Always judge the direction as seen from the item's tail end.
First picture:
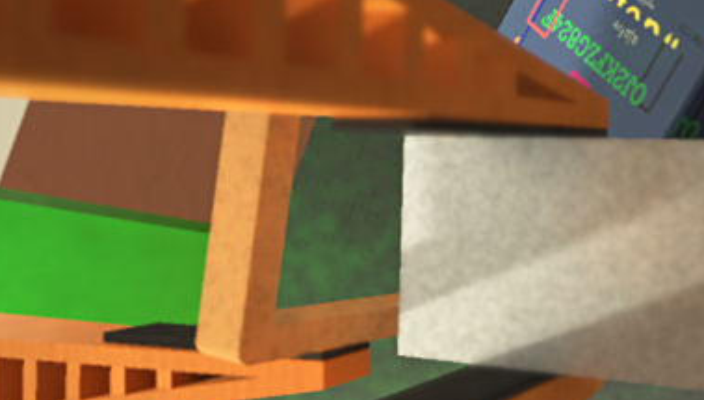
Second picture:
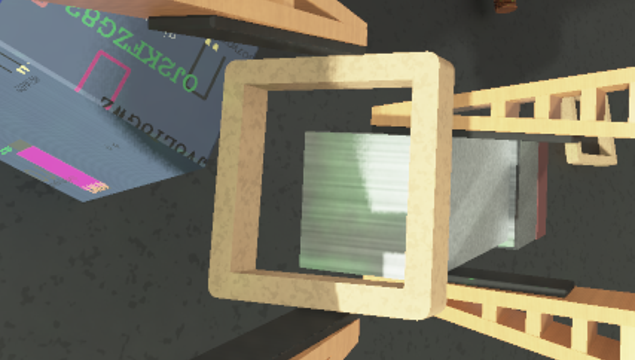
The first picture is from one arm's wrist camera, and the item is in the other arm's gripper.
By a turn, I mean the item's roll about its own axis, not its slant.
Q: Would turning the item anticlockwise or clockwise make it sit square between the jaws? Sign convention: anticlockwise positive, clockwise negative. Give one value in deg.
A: -2
